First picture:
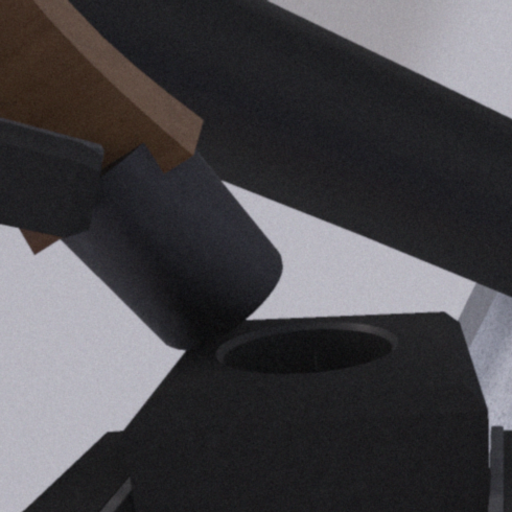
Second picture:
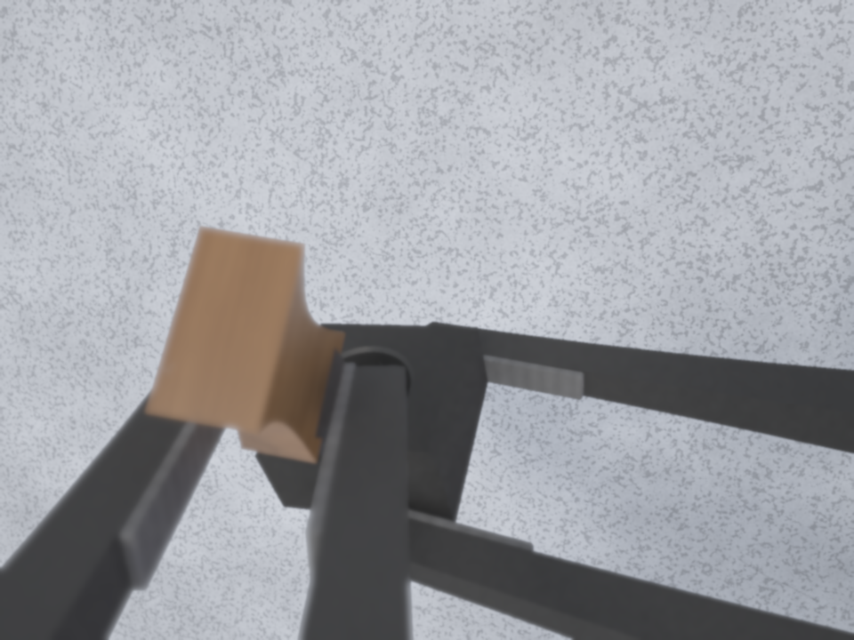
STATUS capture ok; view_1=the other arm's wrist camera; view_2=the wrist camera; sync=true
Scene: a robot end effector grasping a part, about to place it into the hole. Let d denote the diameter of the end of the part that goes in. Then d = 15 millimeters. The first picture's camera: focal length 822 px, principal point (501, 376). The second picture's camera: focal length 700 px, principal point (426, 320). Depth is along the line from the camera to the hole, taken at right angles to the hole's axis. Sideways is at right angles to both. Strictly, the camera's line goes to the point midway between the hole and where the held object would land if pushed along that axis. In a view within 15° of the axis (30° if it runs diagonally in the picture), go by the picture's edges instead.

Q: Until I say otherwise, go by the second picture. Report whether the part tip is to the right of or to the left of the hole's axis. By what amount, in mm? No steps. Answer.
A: 7.9 mm left

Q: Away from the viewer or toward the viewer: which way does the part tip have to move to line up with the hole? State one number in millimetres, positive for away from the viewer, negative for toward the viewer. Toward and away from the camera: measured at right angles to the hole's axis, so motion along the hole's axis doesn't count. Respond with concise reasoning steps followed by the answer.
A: The second picture: tip at (313, 407), hole at (359, 385)
The first picture: tip at (226, 301), hole at (309, 345)
Let g be the gap along the axis, d the offset away from the second picture's camera, and s the offset to the right in the second picture
s ≈ -7.9 mm
In the second picture it looks -0.6 mm out along the axis: 0.72 g + 0.69 d + 0.03 s = -0.6
In the first picture it looks -8.0 mm across the axis (right is positive): 0.88 d + 0.48 s = -8.0
Solving: g = 4.1 mm, d = -4.8 mm
So: 4.8

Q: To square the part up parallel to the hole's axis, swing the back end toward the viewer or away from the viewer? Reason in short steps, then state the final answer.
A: If it were straight, the part would be seen about 46° from end-on
It's seen about 13° from end-on
Its back end leans 46 - 13 = 33° toward the viewer, so its tip points away from the viewer
So: Away

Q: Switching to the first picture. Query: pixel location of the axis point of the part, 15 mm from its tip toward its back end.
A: (123, 186)

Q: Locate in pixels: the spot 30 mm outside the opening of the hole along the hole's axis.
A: (281, 33)

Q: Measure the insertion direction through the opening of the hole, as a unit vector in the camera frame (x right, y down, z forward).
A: [0.01, 0.95, 0.32]

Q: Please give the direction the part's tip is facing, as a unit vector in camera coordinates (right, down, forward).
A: [0.46, 0.67, 0.59]

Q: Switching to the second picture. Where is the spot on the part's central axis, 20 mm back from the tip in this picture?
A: (287, 382)

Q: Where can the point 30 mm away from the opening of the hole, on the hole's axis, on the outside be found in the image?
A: (304, 236)

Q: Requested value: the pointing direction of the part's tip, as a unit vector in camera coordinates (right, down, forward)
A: [0.01, 0.28, 0.96]

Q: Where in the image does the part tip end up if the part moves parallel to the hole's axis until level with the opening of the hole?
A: (320, 424)

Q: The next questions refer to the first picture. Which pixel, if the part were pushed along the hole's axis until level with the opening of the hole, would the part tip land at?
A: (231, 339)

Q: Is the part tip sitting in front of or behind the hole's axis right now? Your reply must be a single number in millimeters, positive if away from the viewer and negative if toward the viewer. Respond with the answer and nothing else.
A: 5.0

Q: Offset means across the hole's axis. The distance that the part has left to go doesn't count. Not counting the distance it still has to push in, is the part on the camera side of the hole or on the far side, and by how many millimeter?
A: On the far side, 5.0 mm.
